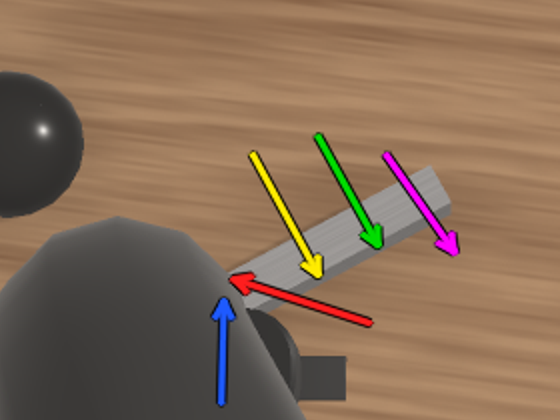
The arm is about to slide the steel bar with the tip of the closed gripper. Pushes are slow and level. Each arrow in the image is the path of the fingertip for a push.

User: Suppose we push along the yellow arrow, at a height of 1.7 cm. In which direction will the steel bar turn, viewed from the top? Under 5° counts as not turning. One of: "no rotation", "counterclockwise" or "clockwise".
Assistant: counterclockwise
